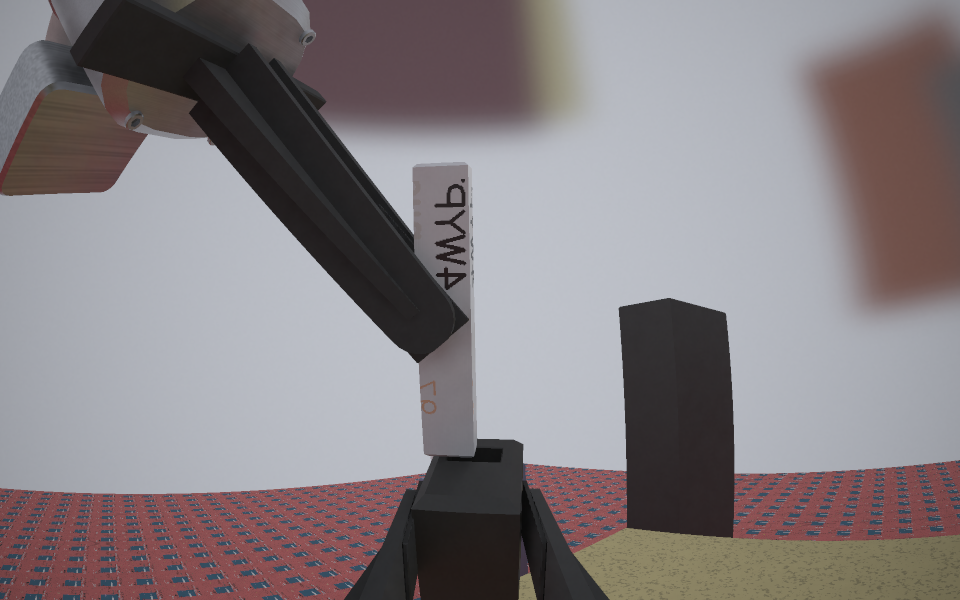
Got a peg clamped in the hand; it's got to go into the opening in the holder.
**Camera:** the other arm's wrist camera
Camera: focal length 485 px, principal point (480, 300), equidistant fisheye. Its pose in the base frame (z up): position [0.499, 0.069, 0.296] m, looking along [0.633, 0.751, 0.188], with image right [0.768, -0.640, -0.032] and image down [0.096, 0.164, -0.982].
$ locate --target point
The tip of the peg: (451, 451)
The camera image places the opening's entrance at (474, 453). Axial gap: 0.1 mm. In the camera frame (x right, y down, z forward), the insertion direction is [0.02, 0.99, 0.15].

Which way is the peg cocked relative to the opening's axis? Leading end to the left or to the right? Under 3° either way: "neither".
neither

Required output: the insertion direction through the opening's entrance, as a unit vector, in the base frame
[0.21, 0.27, -0.94]

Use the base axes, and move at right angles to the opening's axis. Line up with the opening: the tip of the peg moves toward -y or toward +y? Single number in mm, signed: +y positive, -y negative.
-4.1

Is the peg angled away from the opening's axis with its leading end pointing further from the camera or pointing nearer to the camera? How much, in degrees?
0.0°

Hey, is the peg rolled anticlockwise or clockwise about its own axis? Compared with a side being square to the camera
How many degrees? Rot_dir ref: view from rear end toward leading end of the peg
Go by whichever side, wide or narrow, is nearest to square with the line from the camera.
Clockwise, 10.0°

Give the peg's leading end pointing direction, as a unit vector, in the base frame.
[0.21, 0.27, -0.94]

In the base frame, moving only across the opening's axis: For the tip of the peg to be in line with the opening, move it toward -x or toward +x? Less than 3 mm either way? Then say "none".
+x

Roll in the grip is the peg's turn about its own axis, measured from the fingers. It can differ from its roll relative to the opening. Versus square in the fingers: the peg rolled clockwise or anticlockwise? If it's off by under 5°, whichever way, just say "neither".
neither

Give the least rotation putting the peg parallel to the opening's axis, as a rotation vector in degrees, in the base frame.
[0, 0, 0]

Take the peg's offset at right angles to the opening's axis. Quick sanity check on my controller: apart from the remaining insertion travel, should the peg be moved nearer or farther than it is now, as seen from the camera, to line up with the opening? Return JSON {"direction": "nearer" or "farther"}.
{"direction": "nearer"}

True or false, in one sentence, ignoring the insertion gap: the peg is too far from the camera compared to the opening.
True, it is too far from the camera.
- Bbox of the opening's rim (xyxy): [446, 445, 502, 461]
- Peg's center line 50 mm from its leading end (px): (444, 231)
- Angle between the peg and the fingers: 40.1°
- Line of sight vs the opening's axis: 63.0°
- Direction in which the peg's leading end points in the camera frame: [0.02, 0.99, 0.15]
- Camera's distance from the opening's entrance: 11.3 cm
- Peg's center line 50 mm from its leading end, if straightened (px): (444, 231)
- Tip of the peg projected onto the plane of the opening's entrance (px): (451, 452)
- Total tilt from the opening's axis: 0.0°
